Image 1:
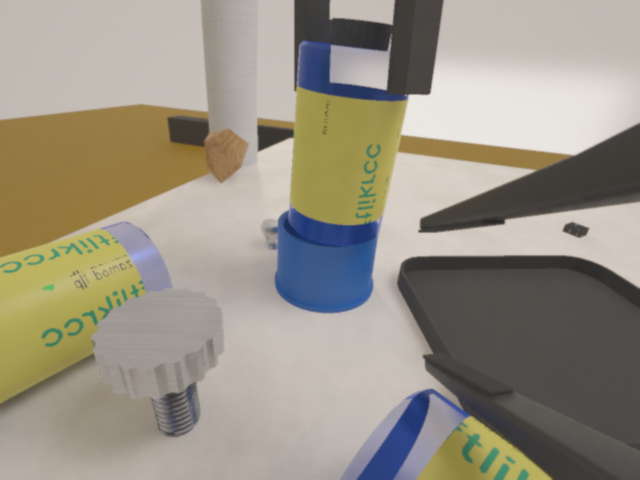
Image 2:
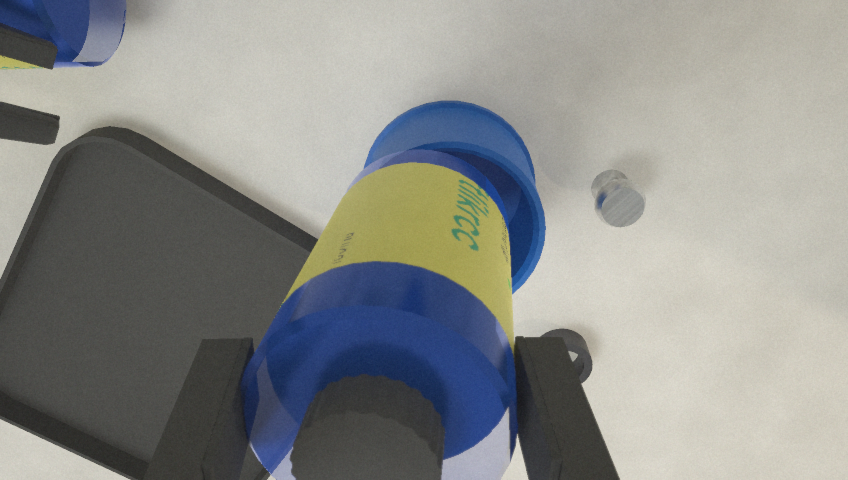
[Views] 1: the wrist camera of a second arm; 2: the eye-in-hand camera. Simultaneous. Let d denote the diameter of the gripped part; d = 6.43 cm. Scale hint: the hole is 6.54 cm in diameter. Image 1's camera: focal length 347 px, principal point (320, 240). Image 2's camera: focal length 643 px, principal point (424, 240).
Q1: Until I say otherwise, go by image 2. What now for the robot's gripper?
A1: Tilt the gripped part's back end 4 degrees right, pivoting on its leading end. Shift the gripped part 9.9 mm right and 3.5 mm to the far side. Then slide it straight in.
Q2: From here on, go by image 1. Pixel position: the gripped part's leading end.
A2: (334, 223)
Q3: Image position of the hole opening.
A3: (328, 222)
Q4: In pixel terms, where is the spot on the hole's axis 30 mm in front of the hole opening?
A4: (331, 183)
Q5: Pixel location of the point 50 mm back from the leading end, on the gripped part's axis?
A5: (344, 153)
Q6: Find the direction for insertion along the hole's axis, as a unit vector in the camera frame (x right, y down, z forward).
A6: [-0.06, 0.89, 0.46]
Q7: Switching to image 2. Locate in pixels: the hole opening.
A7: (448, 234)
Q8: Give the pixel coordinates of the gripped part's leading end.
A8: (422, 229)
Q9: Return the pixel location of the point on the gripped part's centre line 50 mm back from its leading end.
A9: (406, 297)
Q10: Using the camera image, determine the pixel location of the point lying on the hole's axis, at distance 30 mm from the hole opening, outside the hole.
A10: (448, 272)
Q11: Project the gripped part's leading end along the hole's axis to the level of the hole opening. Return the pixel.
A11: (423, 225)
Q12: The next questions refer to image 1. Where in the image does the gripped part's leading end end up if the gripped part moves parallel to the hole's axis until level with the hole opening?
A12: (333, 228)
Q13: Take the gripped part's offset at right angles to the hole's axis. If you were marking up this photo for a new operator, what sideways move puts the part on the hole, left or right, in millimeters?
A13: Left, 4.2 mm
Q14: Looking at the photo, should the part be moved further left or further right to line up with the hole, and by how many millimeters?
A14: Further left, 4.2 mm
